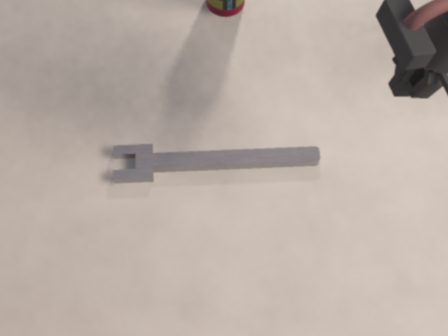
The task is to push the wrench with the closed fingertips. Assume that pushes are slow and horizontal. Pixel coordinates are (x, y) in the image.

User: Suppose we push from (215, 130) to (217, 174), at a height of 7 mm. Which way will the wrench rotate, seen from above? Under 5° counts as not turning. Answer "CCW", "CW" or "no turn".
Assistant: CW
